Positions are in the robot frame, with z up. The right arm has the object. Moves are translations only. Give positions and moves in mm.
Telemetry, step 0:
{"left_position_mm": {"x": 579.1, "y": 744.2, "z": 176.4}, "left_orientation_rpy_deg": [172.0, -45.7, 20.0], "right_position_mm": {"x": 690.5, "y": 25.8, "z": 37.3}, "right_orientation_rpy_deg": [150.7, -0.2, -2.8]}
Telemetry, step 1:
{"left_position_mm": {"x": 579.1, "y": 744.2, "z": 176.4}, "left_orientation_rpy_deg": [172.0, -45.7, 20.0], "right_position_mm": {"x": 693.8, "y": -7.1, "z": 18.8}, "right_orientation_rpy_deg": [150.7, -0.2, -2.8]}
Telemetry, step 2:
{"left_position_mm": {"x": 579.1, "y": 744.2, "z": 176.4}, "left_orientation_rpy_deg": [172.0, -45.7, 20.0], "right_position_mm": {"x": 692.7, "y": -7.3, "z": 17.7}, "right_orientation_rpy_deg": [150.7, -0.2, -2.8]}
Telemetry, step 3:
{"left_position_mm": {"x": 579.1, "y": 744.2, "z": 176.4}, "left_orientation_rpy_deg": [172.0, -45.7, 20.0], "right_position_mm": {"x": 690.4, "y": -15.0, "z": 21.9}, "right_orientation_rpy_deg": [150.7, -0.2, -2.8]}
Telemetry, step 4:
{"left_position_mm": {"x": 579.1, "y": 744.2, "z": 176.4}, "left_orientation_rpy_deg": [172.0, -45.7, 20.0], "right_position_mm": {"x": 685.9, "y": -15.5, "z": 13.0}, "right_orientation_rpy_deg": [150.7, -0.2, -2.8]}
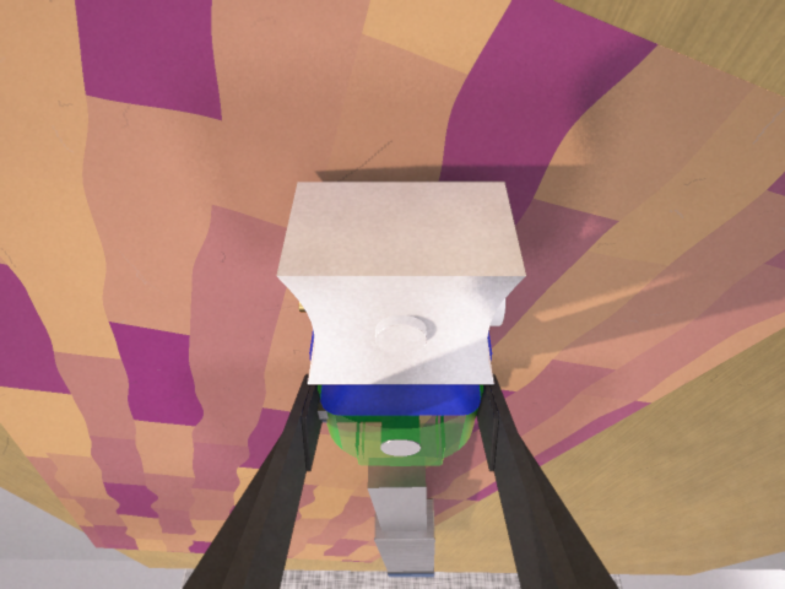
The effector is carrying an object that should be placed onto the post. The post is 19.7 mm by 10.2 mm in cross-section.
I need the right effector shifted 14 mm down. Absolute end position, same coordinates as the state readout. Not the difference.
{"x": 685.9, "y": -15.5, "z": -1.0}

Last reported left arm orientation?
[172.0, -45.7, 20.0]
